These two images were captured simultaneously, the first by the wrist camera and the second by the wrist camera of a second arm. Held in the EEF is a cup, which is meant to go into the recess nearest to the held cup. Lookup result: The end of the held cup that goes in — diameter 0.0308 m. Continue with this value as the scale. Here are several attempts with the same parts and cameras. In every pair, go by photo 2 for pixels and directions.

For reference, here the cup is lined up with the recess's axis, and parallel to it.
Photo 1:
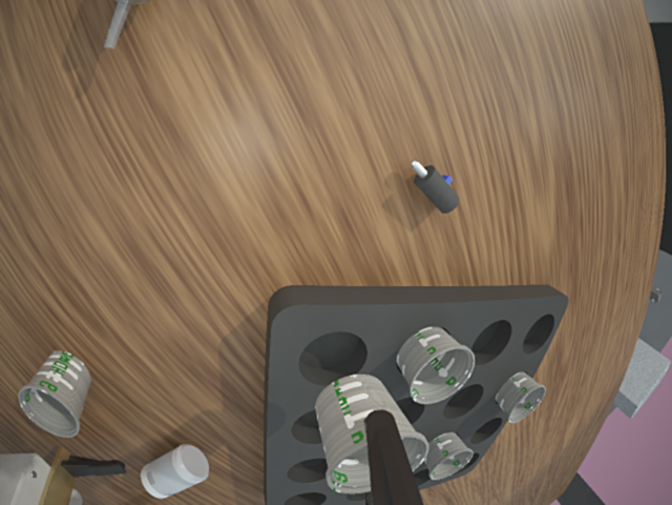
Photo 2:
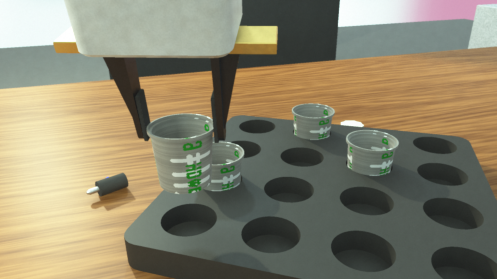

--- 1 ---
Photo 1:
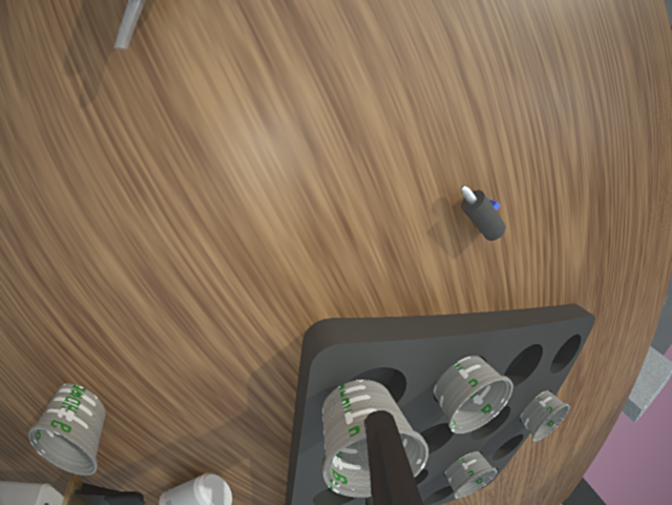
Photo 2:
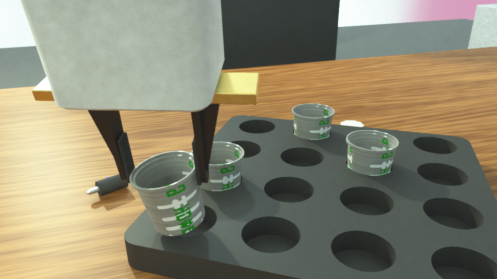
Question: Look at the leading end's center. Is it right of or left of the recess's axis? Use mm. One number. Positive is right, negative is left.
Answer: -5
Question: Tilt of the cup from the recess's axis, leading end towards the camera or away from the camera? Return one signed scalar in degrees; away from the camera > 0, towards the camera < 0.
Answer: 3
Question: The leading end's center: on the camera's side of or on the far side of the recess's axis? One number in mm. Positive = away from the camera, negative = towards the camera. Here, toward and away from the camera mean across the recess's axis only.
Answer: -9
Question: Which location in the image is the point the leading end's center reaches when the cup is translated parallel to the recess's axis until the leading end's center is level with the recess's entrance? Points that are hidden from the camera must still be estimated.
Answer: [180, 228]
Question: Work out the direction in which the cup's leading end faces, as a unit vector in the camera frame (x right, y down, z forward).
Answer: [0.18, 0.86, 0.47]
